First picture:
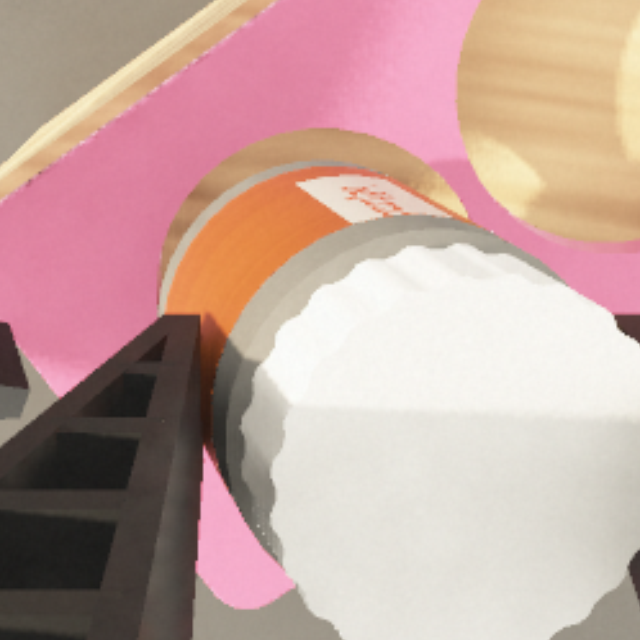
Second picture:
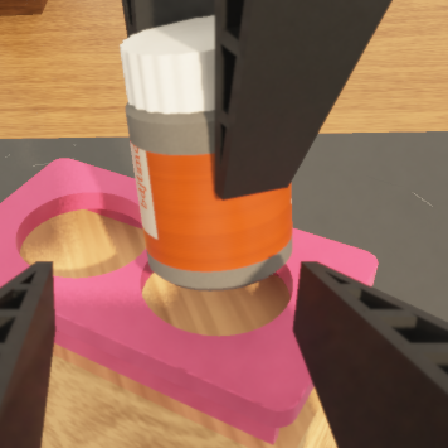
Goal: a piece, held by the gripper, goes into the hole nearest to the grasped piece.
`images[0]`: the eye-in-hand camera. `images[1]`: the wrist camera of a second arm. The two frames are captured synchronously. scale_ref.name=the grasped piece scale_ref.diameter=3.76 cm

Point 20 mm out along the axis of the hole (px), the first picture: (327, 337)

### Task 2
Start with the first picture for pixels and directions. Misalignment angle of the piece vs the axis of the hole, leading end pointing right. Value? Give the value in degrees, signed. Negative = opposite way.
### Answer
-13

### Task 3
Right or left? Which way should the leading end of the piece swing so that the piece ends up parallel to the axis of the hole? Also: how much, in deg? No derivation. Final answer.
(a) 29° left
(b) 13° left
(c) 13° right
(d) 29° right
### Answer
c
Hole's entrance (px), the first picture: (321, 293)
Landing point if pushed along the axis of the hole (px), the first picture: (307, 293)
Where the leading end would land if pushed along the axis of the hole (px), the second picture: (218, 284)
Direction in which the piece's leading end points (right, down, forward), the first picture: [-0.22, -0.30, 0.93]
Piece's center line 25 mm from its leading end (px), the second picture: (211, 168)

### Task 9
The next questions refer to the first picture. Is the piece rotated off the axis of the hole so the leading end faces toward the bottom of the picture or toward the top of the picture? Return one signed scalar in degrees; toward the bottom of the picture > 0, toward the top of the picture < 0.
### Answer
0
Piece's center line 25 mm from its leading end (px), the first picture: (369, 372)
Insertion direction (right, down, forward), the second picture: [0.07, 0.72, 0.69]
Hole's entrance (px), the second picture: (215, 280)

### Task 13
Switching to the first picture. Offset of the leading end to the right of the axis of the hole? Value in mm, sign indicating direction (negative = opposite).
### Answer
-1.7
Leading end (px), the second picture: (219, 257)
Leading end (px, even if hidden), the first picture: (309, 313)
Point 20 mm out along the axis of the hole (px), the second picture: (217, 222)
